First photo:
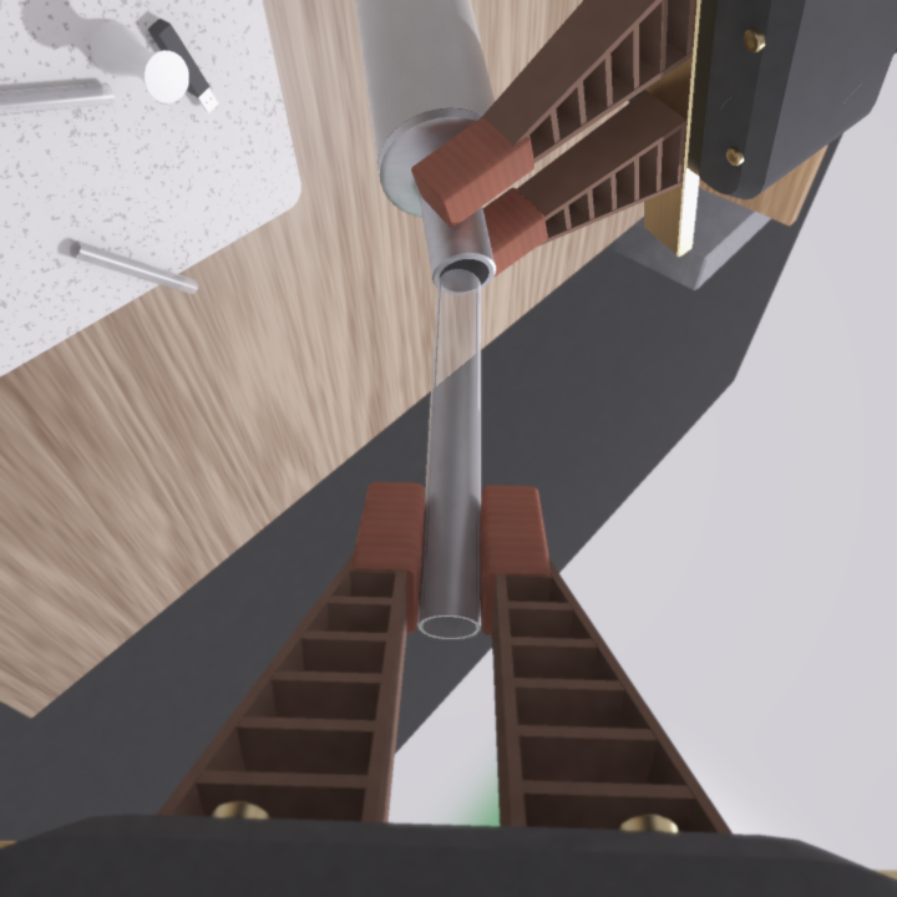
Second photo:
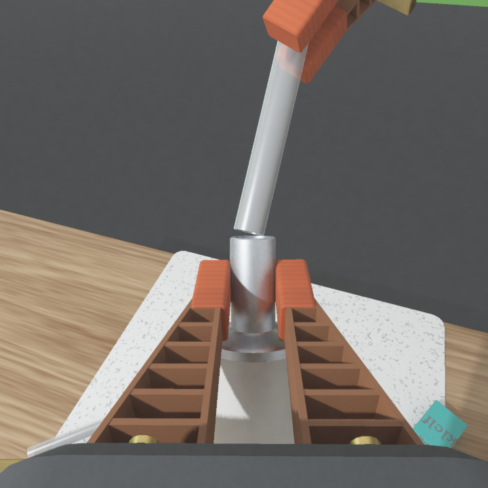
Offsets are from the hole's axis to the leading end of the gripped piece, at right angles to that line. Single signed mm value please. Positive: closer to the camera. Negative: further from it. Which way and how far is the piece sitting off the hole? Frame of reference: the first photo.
-2

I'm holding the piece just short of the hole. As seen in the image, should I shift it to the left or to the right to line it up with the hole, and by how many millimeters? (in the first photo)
To the right, 2 mm

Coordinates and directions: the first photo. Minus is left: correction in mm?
2 mm

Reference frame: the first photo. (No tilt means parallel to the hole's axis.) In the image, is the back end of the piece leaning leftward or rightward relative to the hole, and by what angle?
Leftward, 8.0°

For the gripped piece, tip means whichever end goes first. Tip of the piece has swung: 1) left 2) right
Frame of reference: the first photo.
2

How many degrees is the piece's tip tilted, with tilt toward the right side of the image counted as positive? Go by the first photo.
8.0°

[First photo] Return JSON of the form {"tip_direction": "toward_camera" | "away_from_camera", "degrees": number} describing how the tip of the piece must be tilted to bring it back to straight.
{"tip_direction": "toward_camera", "degrees": 12.8}
